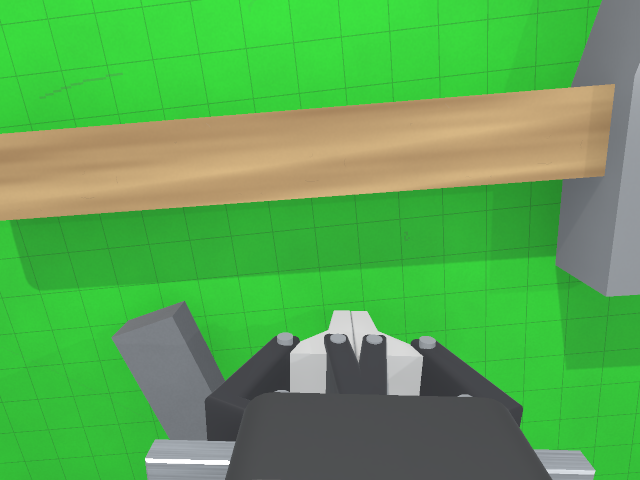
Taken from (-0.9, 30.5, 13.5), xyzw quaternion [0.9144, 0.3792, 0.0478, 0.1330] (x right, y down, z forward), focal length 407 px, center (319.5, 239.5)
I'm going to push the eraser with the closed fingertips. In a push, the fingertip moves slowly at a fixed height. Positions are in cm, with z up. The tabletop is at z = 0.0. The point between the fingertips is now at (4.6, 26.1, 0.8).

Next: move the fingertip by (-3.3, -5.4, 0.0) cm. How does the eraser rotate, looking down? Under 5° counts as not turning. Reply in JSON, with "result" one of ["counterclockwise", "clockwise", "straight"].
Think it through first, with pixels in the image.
The push goes from (349, 331) to (177, 368).
In the image, it goes mostly left.
The center of mass is at (184, 384).
The push's line passes above the center of mass.
Pushing left, above the center of mass, turns it counterclockwise.
Answer: {"result": "counterclockwise"}
